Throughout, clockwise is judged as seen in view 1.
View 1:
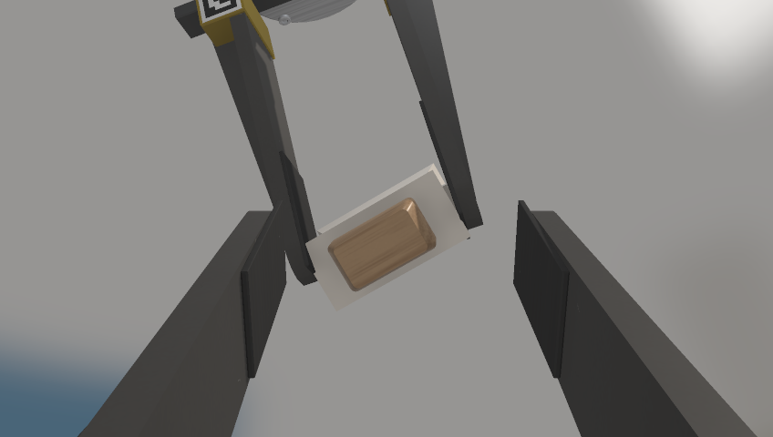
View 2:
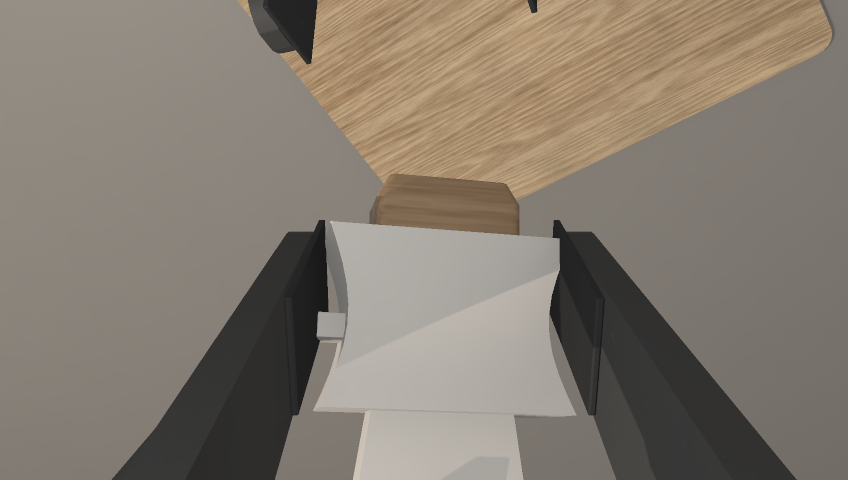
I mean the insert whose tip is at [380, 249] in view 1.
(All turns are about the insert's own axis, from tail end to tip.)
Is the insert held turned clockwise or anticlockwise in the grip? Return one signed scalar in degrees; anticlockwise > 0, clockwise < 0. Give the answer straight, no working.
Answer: +11
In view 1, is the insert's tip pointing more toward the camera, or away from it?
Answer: toward
